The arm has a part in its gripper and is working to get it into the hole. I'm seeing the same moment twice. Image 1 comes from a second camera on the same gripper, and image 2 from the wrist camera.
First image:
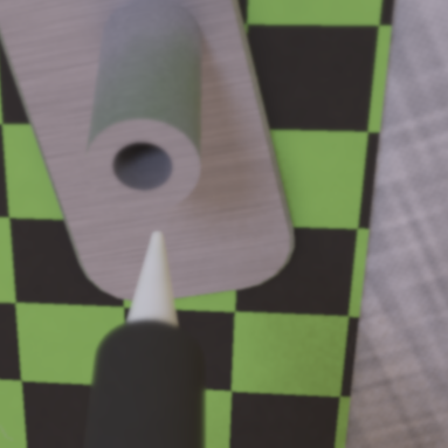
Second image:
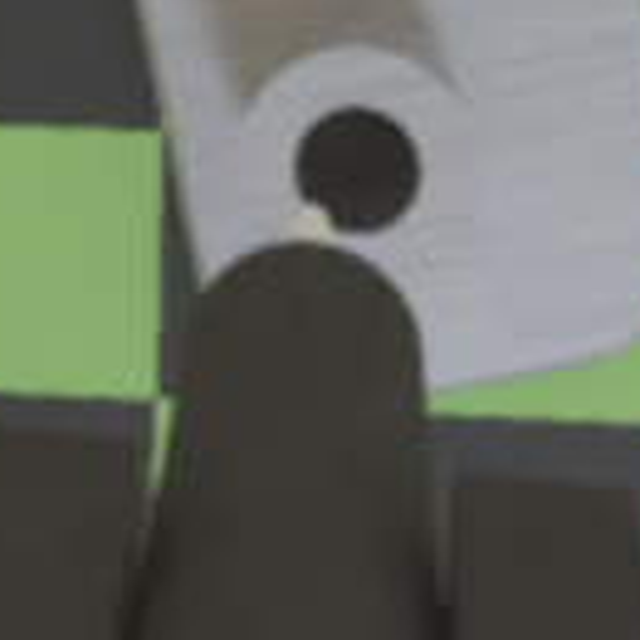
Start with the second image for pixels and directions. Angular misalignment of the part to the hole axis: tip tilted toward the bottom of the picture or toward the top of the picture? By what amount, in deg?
Up, 7.6 degrees
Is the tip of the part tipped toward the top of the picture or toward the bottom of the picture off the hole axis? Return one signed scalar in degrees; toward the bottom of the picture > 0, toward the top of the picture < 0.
-7.6
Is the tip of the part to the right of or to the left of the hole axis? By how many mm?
Left, 2.9 mm
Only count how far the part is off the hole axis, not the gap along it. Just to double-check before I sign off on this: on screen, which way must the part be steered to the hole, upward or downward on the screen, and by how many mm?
Upward, 1.0 mm
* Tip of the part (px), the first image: (157, 236)
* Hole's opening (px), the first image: (142, 166)
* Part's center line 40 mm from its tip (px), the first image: (146, 421)
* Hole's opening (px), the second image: (357, 170)
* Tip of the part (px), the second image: (312, 217)
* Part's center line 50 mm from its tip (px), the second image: (295, 488)
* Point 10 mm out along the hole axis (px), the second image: (357, 187)
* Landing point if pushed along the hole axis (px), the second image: (315, 184)
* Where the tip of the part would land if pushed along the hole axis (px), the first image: (161, 161)
